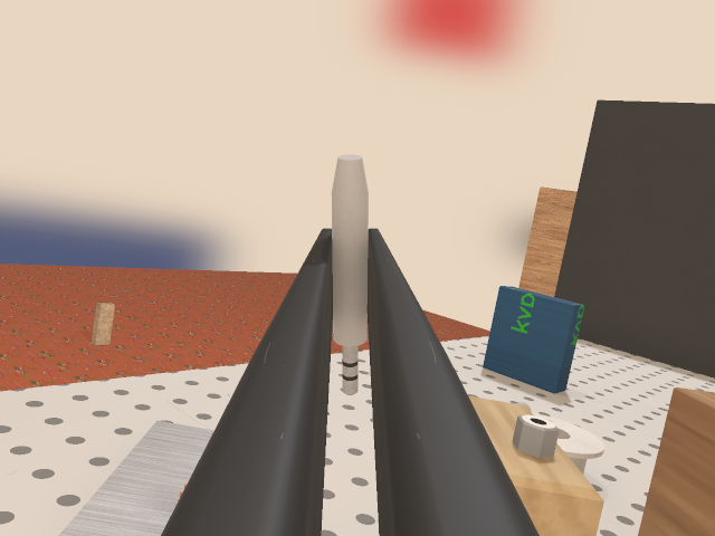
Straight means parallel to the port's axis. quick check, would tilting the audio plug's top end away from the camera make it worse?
no
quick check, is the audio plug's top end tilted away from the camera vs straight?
no
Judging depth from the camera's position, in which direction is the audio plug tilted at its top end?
Toward the camera's position
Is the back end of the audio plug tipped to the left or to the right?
left
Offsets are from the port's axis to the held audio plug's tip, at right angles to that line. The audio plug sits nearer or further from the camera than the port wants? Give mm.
Nearer, 14 mm.
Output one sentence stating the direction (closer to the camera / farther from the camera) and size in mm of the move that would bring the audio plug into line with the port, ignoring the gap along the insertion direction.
Move it 14 mm farther from the camera.
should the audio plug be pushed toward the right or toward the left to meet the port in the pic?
toward the right
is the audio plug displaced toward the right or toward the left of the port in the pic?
toward the left
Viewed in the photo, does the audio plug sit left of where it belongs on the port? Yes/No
Yes
